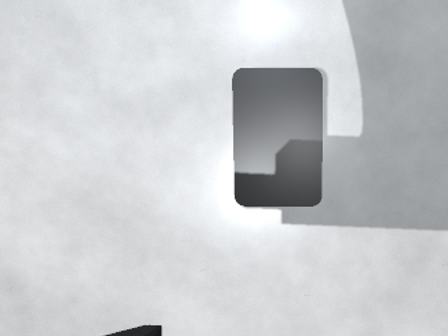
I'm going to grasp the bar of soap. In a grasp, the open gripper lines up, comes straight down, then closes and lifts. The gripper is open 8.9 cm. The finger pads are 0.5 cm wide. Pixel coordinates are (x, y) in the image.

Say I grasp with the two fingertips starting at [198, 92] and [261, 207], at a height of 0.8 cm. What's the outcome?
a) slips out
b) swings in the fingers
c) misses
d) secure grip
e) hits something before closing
a
